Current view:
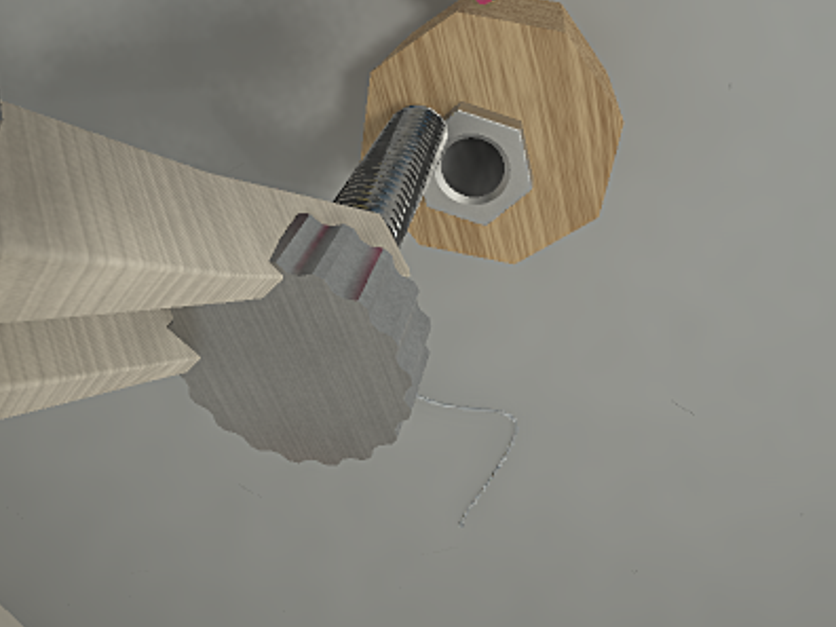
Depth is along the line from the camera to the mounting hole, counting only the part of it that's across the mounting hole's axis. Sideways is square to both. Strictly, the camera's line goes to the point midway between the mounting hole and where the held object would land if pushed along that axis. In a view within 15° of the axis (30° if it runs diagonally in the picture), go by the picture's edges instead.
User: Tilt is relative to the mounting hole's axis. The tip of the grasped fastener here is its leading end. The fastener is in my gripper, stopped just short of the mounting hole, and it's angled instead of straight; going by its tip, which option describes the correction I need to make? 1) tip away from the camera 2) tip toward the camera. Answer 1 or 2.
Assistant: 1
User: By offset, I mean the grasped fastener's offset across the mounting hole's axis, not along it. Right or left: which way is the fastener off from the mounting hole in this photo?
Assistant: It's off to the left.
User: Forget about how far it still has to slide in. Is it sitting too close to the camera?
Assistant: Yes
